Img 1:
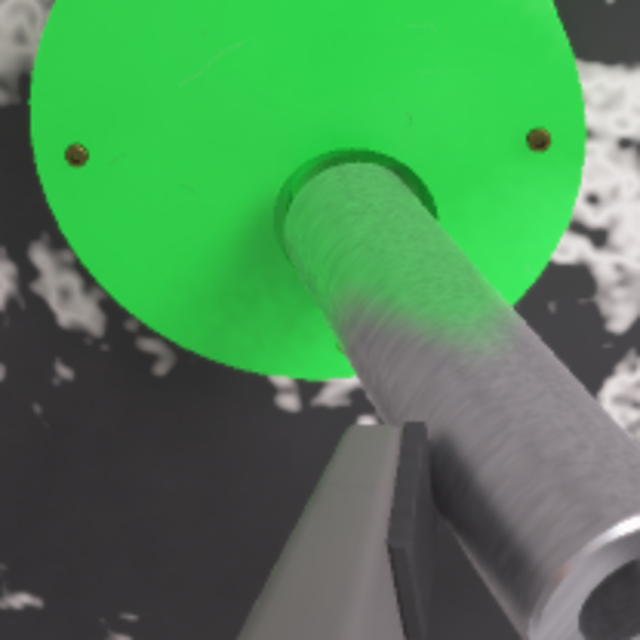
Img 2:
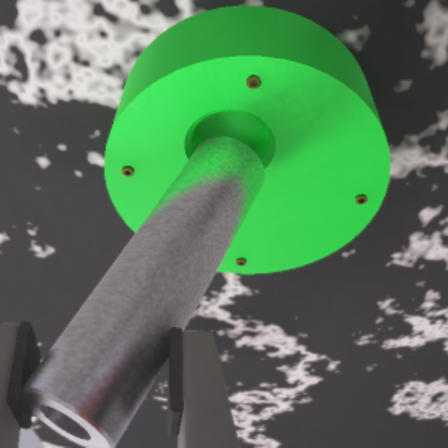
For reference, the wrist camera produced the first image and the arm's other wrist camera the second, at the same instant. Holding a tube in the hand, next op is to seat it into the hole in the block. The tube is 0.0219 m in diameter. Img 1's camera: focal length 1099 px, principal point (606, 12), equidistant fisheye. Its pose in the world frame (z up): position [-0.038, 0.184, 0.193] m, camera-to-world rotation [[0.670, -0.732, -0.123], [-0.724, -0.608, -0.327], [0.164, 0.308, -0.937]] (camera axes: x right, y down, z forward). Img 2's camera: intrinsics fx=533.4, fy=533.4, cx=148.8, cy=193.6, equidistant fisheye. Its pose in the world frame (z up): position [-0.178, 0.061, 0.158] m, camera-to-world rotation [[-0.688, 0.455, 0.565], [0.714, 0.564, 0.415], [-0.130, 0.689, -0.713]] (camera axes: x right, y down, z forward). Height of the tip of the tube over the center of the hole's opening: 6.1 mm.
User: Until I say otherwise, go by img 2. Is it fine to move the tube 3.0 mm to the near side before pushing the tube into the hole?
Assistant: Not yet. Swing the tube's rear end 20.0° right, pivoting on its tip. Then make that move, and guide it straight in.
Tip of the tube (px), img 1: (350, 226)
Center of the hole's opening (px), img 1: (355, 223)
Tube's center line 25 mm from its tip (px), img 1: (405, 303)
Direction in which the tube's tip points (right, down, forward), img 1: [-0.49, -0.27, 0.83]
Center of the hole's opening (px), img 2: (229, 147)
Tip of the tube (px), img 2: (229, 168)
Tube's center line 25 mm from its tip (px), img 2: (194, 224)
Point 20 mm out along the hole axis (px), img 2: (228, 193)
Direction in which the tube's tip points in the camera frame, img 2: [0.46, -0.61, 0.64]
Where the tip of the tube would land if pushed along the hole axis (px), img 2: (229, 154)
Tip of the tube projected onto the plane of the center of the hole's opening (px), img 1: (352, 208)
